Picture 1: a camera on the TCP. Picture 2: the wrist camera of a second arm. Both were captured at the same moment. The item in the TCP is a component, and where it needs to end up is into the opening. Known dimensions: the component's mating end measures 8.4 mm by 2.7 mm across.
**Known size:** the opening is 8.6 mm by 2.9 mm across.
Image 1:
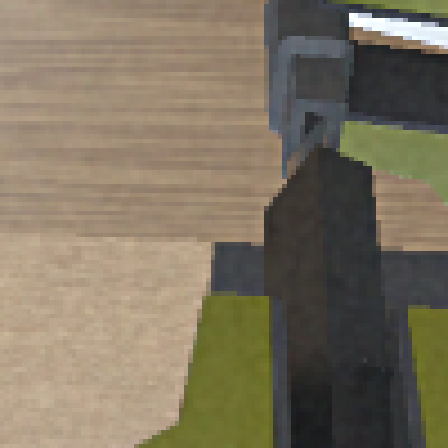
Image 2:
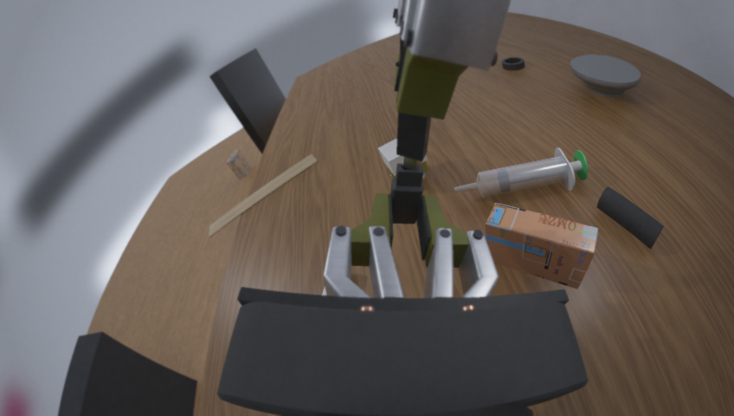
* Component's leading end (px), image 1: (314, 143)
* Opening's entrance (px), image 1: (314, 141)
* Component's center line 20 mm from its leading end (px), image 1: (321, 272)
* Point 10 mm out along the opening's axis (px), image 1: (318, 199)
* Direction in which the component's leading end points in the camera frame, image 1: [0.07, -0.76, 0.64]
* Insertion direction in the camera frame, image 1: [0.07, -0.73, 0.68]
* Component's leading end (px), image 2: (410, 167)
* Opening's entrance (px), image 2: (410, 167)
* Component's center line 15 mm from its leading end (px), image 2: (413, 139)
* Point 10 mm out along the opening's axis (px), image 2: (413, 149)
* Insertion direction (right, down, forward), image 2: [-0.01, 0.68, 0.73]
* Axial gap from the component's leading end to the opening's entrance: 0.3 mm
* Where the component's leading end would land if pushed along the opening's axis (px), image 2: (410, 167)
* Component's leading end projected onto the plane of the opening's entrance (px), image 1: (314, 141)
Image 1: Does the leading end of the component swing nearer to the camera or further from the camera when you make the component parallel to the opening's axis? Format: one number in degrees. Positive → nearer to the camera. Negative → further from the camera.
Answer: -3
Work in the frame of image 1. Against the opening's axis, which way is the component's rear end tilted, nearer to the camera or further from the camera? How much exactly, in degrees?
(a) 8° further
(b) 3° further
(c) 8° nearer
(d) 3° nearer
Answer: b
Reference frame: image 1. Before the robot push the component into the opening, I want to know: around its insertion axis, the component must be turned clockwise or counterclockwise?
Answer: Counterclockwise
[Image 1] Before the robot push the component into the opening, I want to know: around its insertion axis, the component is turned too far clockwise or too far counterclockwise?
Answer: Too far clockwise
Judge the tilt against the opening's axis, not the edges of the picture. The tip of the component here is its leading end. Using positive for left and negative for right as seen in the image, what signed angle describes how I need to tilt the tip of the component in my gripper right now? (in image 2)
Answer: 3°
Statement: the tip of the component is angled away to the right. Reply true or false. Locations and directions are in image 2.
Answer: true
